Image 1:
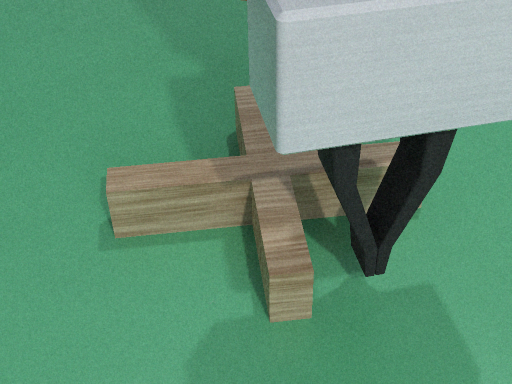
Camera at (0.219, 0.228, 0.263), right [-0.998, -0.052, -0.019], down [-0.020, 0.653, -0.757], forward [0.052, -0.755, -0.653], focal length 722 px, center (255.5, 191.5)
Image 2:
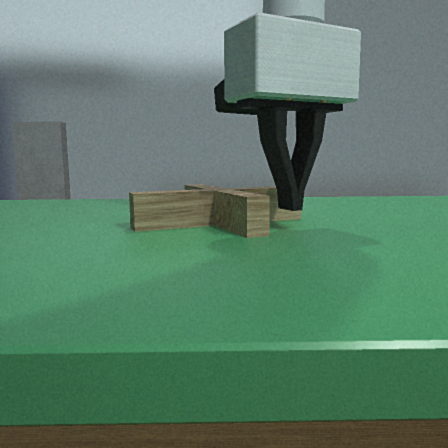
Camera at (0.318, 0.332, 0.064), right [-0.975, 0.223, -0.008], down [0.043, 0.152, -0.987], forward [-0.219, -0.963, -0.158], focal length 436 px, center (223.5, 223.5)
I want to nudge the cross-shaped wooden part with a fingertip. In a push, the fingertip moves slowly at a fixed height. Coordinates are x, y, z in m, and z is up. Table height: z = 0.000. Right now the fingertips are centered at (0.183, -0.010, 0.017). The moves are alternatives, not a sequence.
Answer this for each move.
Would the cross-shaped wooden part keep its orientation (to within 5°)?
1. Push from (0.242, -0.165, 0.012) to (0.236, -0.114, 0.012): Yes.
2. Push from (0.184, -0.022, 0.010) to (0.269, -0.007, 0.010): No.
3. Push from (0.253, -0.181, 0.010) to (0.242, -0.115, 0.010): Yes.
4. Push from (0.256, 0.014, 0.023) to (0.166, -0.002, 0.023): No.
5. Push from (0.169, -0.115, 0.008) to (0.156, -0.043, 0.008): No.
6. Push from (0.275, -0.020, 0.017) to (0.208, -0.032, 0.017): No.
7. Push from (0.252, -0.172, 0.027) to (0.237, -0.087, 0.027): Yes.
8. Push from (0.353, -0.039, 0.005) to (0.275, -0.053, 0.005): Yes.
